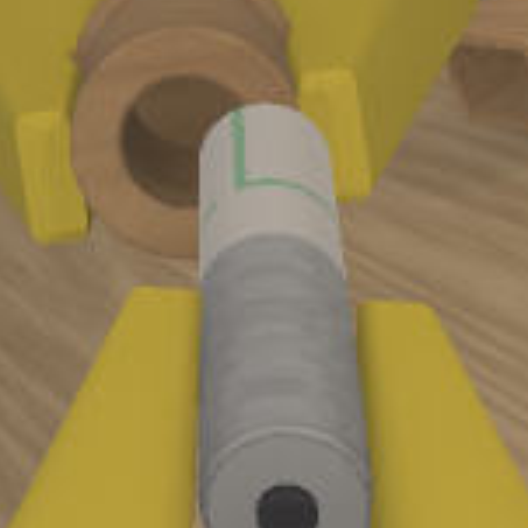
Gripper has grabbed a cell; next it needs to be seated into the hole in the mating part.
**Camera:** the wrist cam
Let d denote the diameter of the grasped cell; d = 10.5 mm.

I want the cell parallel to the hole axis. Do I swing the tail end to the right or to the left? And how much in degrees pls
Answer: Right, 0.2 degrees

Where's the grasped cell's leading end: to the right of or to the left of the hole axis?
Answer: Right

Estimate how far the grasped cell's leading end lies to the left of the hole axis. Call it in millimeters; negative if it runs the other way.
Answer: -6.2

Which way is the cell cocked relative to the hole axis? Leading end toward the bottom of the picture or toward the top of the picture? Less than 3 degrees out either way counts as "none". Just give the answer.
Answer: Up

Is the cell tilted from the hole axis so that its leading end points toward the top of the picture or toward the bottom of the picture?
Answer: Up

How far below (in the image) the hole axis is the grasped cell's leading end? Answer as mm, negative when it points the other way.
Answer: +0.6

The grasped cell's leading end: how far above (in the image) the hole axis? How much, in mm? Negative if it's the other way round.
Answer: -0.6

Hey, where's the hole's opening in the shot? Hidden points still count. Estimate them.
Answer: (186, 144)

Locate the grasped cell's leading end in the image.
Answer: (264, 160)

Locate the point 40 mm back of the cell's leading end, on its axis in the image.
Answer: (284, 465)

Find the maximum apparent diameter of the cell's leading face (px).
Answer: 125 px

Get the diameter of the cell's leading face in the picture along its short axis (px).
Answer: 112 px

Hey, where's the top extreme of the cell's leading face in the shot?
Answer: (265, 103)

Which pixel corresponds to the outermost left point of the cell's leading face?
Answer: (201, 159)

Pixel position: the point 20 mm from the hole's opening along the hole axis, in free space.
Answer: (185, 207)

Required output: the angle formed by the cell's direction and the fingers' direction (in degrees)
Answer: 5.3 degrees

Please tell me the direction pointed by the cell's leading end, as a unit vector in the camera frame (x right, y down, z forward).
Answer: [0.06, -0.29, 0.96]

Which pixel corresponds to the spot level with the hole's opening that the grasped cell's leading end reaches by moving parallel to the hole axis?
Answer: (263, 152)

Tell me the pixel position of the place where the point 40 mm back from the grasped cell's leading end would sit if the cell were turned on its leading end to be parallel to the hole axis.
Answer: (287, 316)

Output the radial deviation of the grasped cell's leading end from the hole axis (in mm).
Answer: 6.3 mm
